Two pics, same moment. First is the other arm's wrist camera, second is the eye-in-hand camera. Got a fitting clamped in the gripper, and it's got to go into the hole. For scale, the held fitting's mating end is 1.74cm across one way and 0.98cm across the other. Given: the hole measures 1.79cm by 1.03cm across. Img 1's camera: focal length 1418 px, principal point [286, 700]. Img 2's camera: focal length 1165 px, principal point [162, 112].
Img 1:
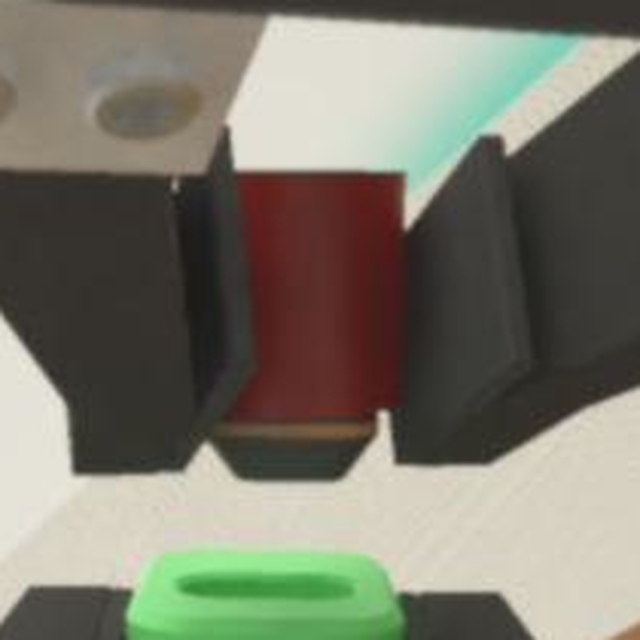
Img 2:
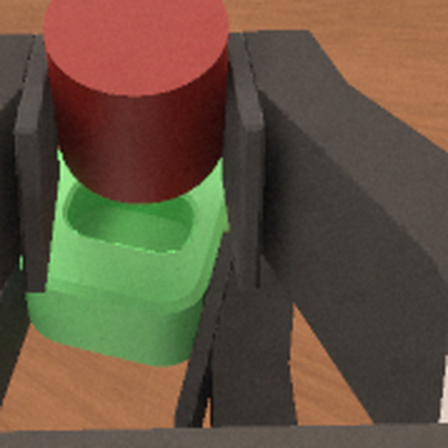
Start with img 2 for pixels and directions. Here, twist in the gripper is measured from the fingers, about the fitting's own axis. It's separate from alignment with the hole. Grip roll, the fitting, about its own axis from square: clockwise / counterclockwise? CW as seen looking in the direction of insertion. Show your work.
Across its tip, its midline runs from [105, 159] to [182, 179]
Square in the fingers, that would run from [102, 170] to [184, 167]
So it's rolled about 19° clockwise
Answer: Clockwise
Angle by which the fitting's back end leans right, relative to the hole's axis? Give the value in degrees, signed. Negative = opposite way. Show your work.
Tip at [143, 169]
20 mm back along its center line: [138, 72]
If it were straight, that would be at [142, 68]
The difference has a component of 4.3 px left
At about 8.29 px/mm, that's 4.3 / 8.29 = 0.5 mm
Its back end leans asin(0.5 / 20) = 1° that way, so its tip points right
Answer: -1
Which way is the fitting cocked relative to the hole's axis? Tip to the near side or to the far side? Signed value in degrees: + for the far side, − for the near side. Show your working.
Tip at [143, 169]
20 mm back along its center line: [138, 72]
If it were straight, that would be at [142, 68]
The difference has a component of 3.4 px to the near side
At about 6.17 px/mm, that's 3.4 / 6.17 = 0.6 mm
Its back end leans asin(0.6 / 20) = 2° that way, so its tip points to the far side
Answer: 2
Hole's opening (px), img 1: [267, 585]
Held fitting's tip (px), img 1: [289, 476]
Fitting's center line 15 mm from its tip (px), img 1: [290, 321]
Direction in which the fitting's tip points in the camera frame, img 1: [0.00, 0.94, 0.34]
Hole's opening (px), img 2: [130, 212]
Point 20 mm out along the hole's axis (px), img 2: [128, 122]
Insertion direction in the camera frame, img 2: [-0.01, 0.64, 0.77]
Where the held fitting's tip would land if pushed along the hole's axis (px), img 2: [144, 216]
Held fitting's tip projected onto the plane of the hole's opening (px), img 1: [287, 586]
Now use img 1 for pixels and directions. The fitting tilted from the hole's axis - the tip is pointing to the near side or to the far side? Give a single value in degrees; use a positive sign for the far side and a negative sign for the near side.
2
